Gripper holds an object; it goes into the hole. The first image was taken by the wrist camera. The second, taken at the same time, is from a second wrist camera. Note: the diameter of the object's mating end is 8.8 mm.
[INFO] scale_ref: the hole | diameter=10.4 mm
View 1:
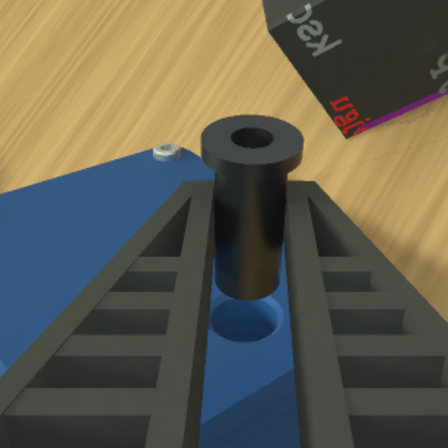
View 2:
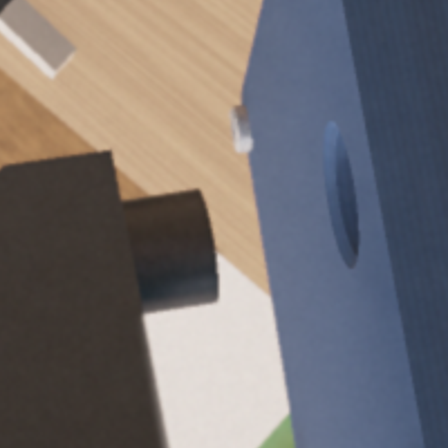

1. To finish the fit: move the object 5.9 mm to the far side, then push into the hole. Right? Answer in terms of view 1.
Not yet. Tilt the object's tail end 5° to the far side, pivoting on its leading end. Then make that move, and guide it straight in.
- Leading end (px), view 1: (247, 277)
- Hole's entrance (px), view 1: (244, 314)
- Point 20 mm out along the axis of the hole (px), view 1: (243, 200)
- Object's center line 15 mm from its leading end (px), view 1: (250, 183)
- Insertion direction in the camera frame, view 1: [0.00, 0.88, 0.48]
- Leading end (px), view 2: (206, 245)
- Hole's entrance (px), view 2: (340, 195)
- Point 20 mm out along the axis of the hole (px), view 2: (92, 230)
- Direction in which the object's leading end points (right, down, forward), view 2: [0.99, -0.15, 0.02]
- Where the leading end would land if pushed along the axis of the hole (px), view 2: (358, 224)
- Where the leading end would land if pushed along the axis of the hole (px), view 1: (247, 341)
